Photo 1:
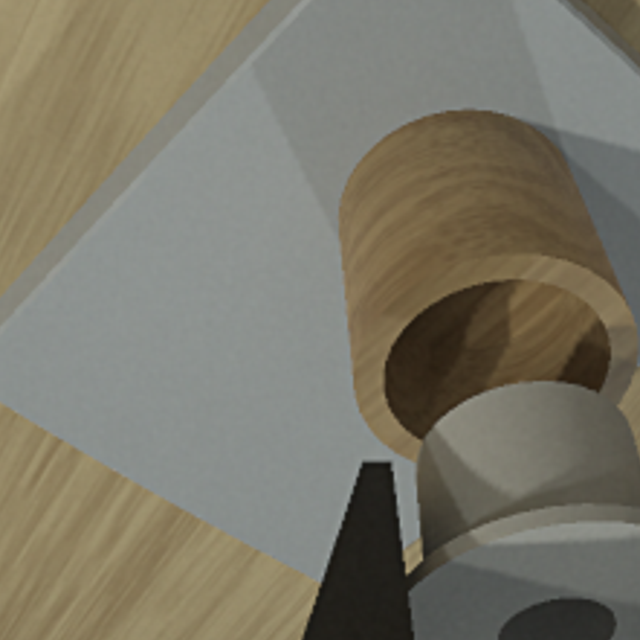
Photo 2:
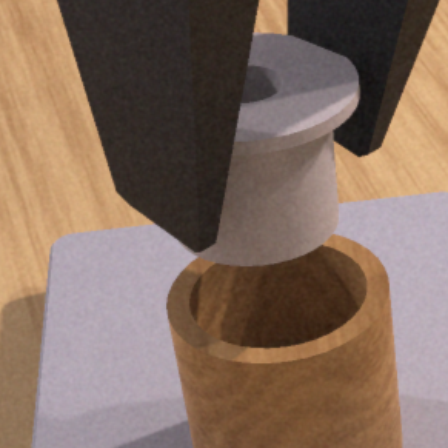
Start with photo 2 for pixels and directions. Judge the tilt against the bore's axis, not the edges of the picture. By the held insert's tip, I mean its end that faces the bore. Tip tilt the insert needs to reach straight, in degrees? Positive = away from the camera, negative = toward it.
+2°
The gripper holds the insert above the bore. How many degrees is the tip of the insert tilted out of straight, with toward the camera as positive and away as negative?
+2°
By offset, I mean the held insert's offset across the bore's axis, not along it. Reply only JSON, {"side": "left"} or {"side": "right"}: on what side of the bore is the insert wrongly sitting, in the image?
{"side": "left"}
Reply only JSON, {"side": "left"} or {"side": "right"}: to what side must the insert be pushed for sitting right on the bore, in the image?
{"side": "right"}
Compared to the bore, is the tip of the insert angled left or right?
Left.
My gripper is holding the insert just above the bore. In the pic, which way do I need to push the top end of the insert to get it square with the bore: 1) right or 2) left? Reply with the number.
2
